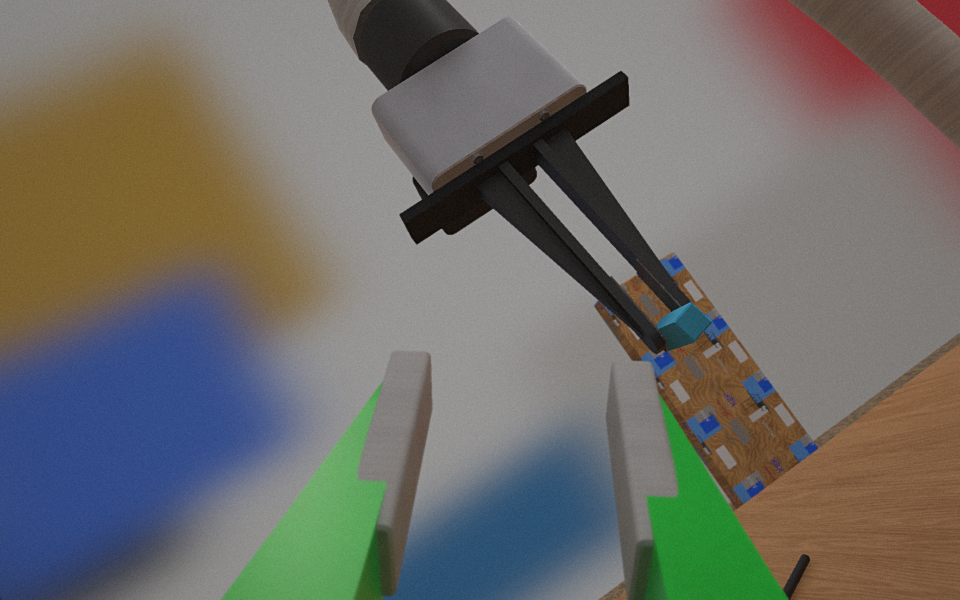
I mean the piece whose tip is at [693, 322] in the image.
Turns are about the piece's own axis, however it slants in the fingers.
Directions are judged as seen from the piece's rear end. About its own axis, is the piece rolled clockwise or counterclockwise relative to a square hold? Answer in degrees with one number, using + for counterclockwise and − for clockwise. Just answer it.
-12
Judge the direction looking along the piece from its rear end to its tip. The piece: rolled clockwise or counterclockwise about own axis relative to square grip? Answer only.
clockwise
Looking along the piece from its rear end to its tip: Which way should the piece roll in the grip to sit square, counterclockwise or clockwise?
counterclockwise
